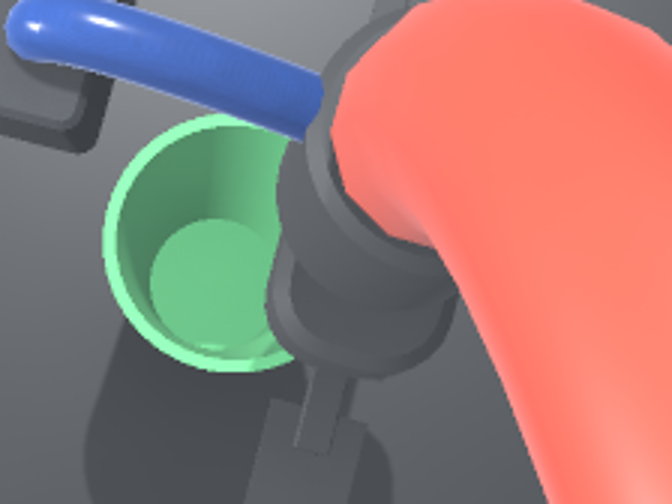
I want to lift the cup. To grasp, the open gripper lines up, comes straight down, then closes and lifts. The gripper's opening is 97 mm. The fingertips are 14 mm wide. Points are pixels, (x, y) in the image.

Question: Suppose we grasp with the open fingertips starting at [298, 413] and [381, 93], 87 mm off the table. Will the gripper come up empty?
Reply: Yes.
